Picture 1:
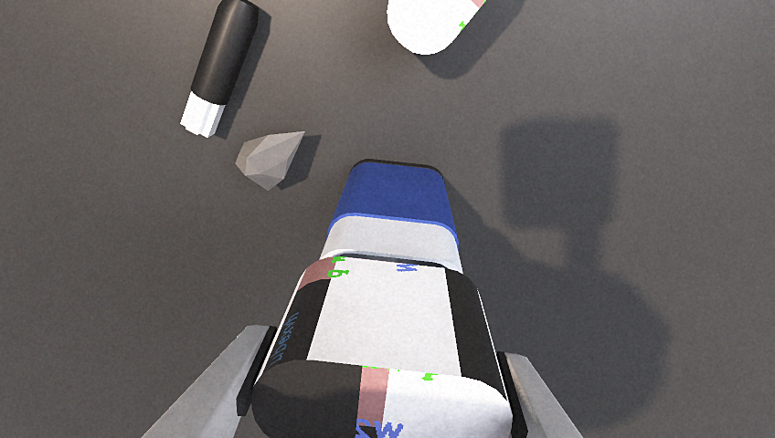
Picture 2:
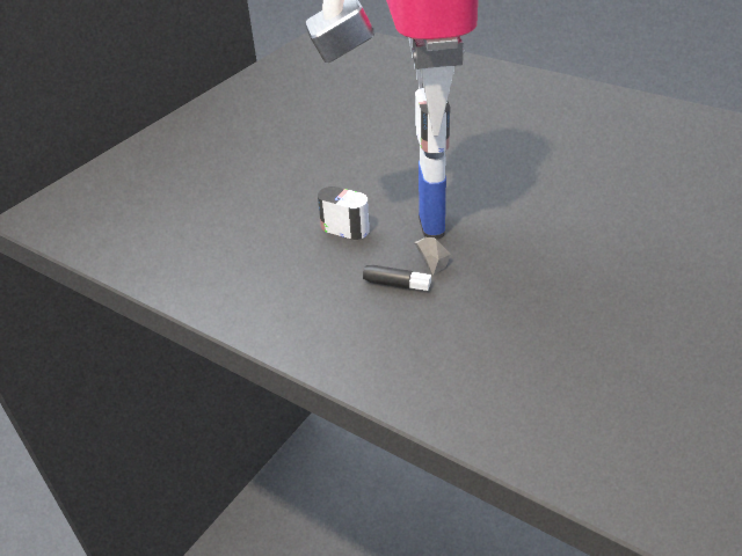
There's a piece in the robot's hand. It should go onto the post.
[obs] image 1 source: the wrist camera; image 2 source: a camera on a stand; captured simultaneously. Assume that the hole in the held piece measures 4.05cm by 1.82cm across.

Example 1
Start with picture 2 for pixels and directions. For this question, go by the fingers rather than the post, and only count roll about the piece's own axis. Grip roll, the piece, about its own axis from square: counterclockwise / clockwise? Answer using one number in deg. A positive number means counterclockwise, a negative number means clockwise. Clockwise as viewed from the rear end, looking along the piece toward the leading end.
0.0
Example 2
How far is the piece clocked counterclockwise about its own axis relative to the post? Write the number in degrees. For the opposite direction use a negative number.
0.0
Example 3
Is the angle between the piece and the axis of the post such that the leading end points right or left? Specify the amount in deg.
0.0°
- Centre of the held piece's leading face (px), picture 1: [388, 301]
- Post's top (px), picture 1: [389, 282]
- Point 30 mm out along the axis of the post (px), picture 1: [384, 365]
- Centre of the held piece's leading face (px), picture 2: [432, 138]
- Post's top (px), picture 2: [432, 147]
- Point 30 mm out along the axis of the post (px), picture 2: [432, 114]
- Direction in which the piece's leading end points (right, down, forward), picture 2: [0.05, 0.76, 0.65]
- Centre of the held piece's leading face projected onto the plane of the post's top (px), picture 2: [432, 147]
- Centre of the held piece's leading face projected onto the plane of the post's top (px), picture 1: [389, 282]
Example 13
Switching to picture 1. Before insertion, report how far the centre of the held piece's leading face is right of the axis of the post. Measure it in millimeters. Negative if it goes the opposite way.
0.0
